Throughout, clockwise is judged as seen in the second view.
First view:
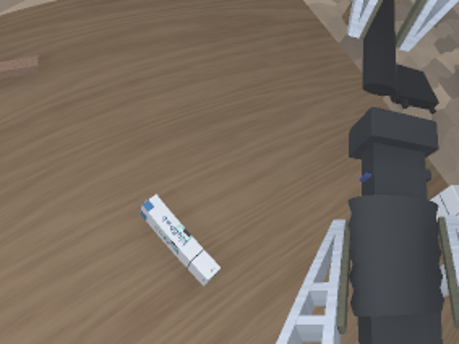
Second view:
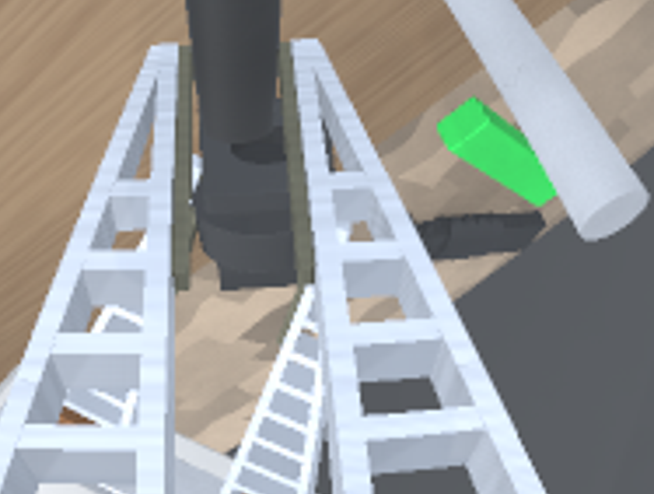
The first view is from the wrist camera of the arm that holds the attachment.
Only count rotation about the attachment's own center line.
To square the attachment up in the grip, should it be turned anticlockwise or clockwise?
clockwise
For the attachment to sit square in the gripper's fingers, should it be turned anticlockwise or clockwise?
clockwise
